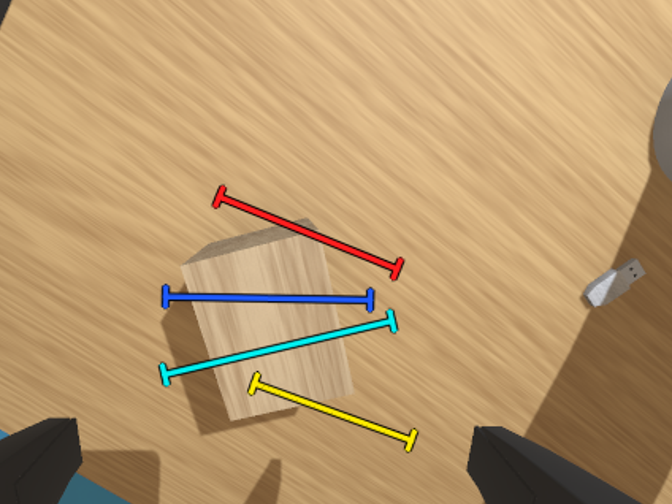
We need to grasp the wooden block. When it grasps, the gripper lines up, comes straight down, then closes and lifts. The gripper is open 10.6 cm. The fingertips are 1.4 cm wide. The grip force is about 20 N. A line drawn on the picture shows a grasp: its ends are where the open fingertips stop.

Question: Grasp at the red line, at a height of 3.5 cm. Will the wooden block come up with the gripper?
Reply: No
